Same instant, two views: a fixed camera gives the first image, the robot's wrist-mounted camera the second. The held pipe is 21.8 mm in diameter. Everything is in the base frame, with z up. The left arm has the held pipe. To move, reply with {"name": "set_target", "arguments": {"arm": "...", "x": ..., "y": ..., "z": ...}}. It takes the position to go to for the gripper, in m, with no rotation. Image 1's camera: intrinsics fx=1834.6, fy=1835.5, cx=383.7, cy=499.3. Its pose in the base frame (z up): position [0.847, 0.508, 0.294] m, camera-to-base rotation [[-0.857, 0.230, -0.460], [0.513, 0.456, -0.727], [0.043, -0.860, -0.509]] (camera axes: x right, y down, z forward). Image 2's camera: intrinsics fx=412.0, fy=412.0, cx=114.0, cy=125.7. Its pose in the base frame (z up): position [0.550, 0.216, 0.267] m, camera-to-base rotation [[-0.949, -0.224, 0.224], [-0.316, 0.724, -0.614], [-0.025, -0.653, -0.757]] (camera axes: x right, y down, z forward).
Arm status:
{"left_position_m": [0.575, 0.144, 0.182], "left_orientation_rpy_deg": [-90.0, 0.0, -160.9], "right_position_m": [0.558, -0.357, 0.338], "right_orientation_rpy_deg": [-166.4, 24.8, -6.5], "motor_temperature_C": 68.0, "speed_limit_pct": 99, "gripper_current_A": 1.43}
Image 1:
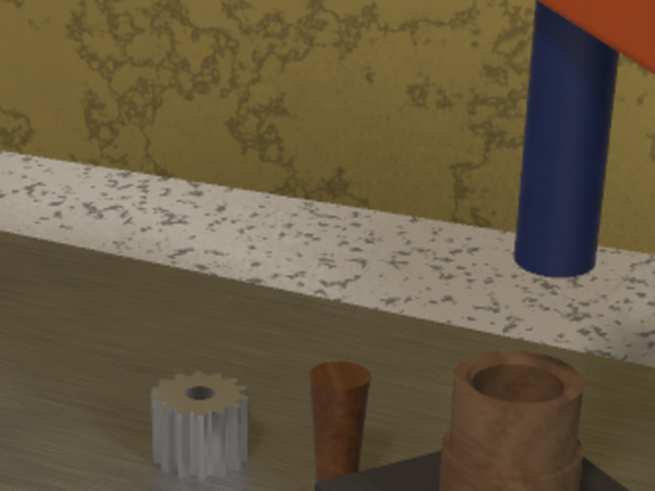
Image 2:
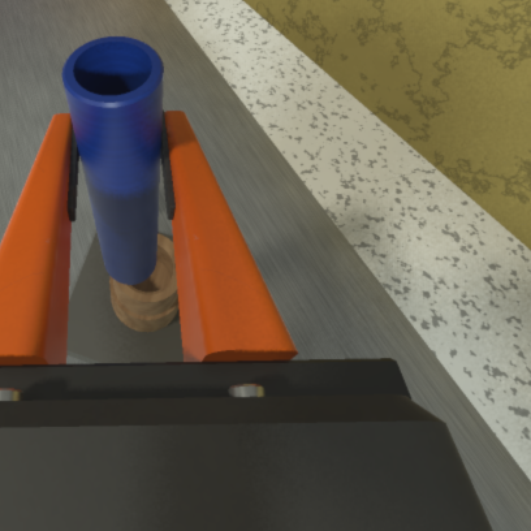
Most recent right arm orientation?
[-166.4, 24.8, -6.5]
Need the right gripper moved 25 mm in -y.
{"name": "set_target", "arguments": {"arm": "right", "x": 0.558, "y": -0.382, "z": 0.338}}
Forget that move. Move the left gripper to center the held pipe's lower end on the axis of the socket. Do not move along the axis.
{"name": "set_target", "arguments": {"arm": "left", "x": 0.570, "y": 0.127, "z": 0.182}}
